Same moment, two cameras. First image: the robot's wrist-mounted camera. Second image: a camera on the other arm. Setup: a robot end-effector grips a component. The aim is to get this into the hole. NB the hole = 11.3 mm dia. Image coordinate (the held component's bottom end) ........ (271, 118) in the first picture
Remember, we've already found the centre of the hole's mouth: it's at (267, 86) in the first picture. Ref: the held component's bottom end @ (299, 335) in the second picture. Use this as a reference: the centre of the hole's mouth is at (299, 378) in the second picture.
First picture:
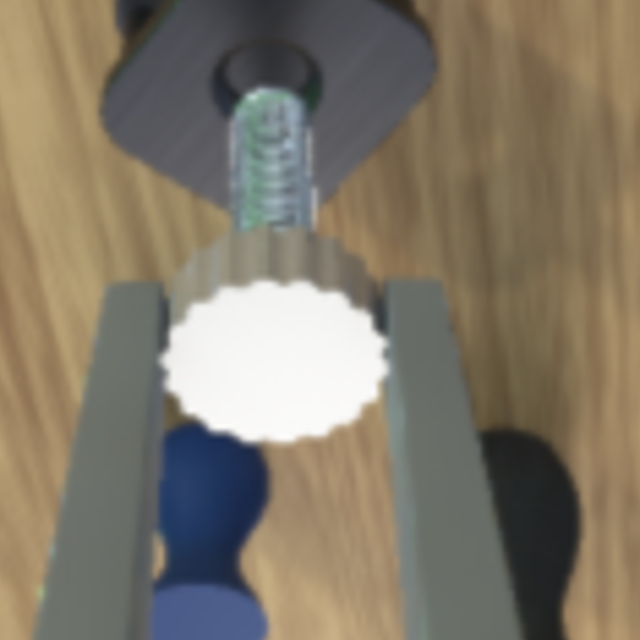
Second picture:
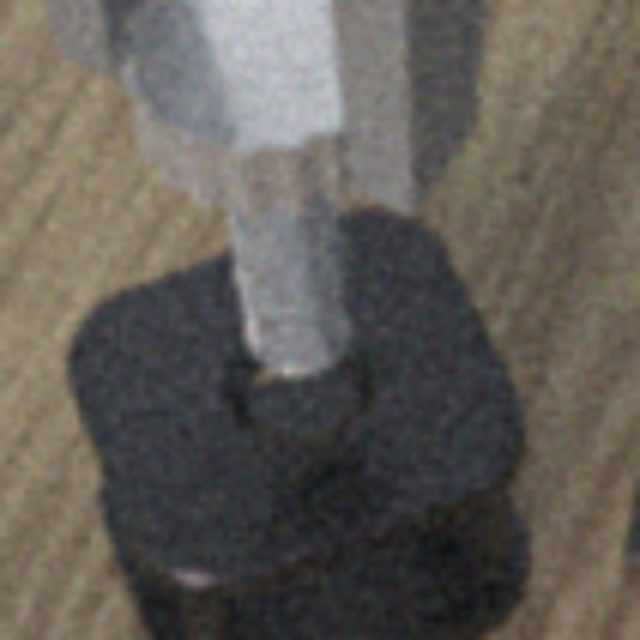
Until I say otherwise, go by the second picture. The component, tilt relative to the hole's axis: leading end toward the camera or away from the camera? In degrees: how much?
0.0 degrees
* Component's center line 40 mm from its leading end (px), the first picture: (274, 328)
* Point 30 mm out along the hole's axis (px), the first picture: (268, 228)
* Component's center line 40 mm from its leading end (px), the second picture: (265, 81)
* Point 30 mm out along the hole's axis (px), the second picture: (275, 199)
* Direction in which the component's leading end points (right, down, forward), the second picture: [0.04, 0.61, 0.79]
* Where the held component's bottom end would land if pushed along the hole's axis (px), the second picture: (305, 378)
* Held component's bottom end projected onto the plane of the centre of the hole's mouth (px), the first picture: (271, 84)
